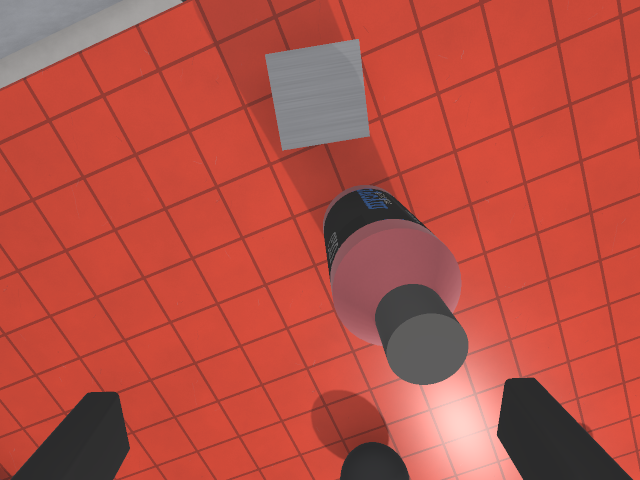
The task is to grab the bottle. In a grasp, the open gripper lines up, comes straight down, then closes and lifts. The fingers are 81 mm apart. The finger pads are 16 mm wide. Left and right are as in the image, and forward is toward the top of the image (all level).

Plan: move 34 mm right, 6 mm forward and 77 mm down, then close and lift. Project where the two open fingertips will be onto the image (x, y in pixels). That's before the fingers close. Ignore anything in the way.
[294, 263] and [495, 257]

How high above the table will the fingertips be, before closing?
126 mm

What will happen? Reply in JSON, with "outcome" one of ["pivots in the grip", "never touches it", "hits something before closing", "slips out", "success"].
{"outcome": "slips out"}
